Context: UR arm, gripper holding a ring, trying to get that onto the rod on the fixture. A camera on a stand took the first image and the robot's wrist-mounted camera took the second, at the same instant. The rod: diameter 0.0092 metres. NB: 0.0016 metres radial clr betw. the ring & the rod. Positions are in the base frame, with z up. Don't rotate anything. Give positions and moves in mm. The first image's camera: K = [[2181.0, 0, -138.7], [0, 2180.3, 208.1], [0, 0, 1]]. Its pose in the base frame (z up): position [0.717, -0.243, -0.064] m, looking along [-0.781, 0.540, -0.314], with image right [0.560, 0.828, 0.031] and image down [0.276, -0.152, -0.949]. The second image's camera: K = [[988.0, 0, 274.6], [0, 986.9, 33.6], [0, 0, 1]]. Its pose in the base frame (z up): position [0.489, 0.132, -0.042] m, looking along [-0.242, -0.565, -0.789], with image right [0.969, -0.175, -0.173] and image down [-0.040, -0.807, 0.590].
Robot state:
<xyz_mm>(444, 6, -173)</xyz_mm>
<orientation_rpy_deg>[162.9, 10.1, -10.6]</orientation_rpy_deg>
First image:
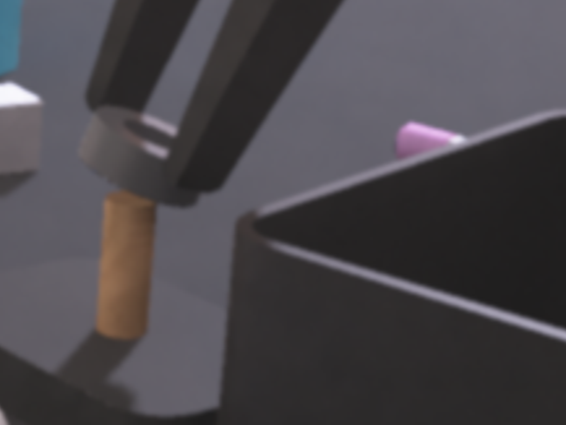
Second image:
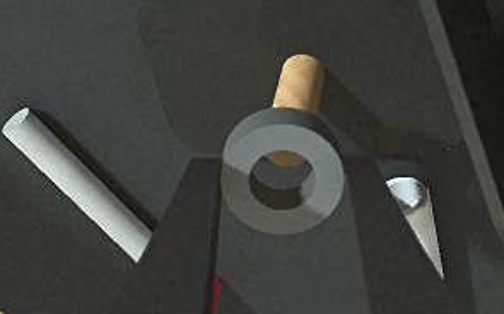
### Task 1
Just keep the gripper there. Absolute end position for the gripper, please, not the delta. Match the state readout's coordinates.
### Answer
(444, 6, -173)
